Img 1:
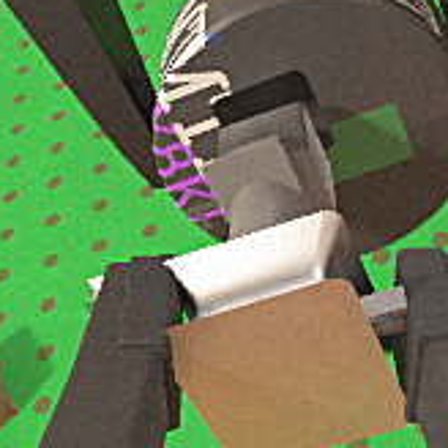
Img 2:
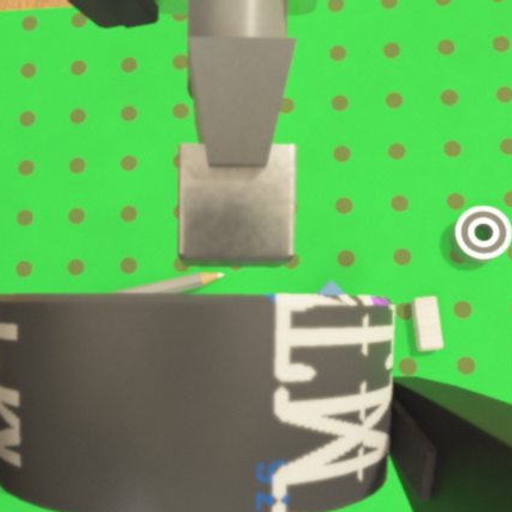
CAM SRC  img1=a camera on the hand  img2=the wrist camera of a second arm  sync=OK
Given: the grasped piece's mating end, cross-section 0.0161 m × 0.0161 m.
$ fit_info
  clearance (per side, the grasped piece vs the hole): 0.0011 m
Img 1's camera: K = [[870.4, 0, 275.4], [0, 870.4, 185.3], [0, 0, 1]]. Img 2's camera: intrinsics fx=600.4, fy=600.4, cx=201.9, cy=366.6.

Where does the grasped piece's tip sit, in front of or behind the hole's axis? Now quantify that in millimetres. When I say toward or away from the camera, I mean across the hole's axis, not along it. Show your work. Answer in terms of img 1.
Img 1: tip at (275,148), hole at (274,124)
Img 2: tip at (233,264), hole at (229,296)
Let g be the gap along the axis, d the offset away from img 1's camera, and s the offset to the right in img 1
s ≈ 0.1 mm
In img 1 it looks 4.3 mm out along the axis: 0.53 g + 0.85 d = 4.3
In img 2 it looks 4.7 mm out along the axis: 1.0 g - 0.01 d = 4.7
Solving: g = 4.7 mm, d = 2.1 mm
Answer: 2.1 mm behind

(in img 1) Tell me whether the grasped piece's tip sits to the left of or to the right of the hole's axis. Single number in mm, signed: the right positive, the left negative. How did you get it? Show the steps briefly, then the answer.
Tip at (275,148), hole at (274,124)
Gap along the axis ≈ 4.8 mm
Pushed straight in, it lands at (274,133)
Its miss has a component of 0.4 px to the right
Scale that way ≈ 5.39 px/mm
Offset = 0.4 / 5.39 = 0.1 mm
Answer: +0.1

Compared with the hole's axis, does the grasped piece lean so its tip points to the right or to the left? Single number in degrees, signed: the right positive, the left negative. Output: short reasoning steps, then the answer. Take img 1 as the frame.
Tip at (275,148)
50 mm back along its center line: (286,353)
If it were straight, that would be at (286,353)
The difference has a component of 0.2 px to the left
At about 7.38 px/mm, that's 0.2 / 7.38 = 0.0 mm
Its rear end leans asin(0.0 / 50) = 0° that way
Answer: 0

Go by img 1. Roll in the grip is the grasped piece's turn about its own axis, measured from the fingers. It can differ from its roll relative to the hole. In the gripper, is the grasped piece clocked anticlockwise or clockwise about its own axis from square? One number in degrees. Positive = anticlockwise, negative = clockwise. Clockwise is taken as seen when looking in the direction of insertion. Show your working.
Across its tip, its midline runs from (236,161) to (315,134)
Square in the fingers, that would run from (233,149) to (317,147)
So it's rolled about 21° anticlockwise
Answer: +21

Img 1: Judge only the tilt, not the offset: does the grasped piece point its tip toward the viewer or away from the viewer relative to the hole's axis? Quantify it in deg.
0°

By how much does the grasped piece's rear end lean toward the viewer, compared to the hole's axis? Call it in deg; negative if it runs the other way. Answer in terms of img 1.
0
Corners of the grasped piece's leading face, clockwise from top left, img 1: (220,128), (300,100), (329,166), (252,192)
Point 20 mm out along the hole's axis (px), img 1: (277,188)
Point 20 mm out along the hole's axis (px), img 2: (231,155)
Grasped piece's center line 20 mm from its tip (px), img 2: (235,124)
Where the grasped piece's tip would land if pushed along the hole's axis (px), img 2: (232,296)

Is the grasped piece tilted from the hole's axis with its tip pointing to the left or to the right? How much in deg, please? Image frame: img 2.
0°
